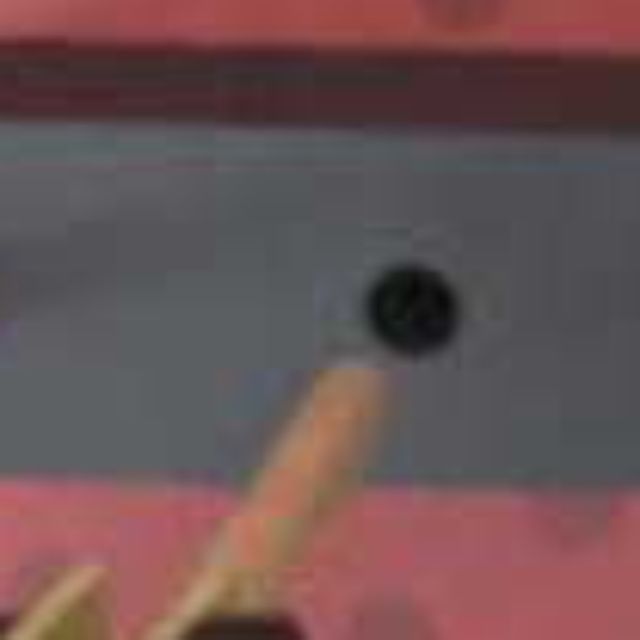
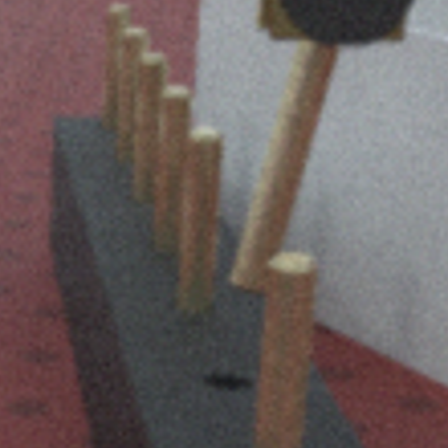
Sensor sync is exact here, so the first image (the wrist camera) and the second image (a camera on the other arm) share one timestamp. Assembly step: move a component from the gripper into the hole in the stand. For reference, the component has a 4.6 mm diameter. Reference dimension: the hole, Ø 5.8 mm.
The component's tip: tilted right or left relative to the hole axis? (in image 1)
Right
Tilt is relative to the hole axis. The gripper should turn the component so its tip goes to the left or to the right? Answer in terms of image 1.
So the tip goes to the left.
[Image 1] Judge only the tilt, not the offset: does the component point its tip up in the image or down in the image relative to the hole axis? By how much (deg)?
Up, 11°
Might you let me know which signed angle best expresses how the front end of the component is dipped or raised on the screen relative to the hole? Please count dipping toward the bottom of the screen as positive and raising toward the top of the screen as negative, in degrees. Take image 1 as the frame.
-11°
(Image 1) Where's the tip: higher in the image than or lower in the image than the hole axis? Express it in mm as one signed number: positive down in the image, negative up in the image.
1.5
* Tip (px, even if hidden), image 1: [361, 393]
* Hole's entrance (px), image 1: [410, 314]
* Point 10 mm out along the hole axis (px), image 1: [363, 364]
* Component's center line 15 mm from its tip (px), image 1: [273, 535]
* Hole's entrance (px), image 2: [228, 380]
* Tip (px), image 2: [248, 290]
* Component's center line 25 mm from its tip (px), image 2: [311, 72]
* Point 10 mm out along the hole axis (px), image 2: [235, 297]
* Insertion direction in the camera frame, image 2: [-0.04, 0.92, 0.38]
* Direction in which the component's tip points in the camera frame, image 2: [-0.23, 0.89, 0.39]
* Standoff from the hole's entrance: 10.8 mm
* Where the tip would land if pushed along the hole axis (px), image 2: [241, 380]
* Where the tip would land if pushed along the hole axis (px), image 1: [412, 337]
